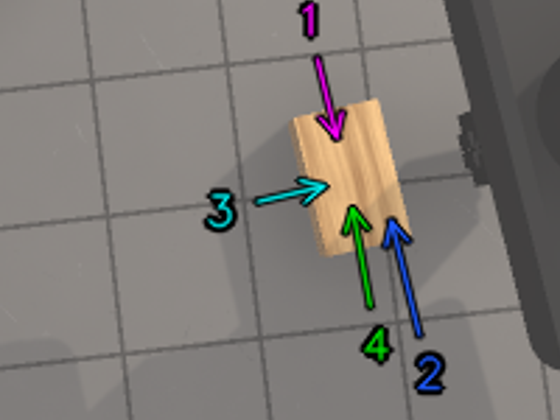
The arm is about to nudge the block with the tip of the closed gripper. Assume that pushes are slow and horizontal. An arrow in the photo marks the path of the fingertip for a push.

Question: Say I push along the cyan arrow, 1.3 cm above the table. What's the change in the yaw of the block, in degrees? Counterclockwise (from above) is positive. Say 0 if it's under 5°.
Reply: 0
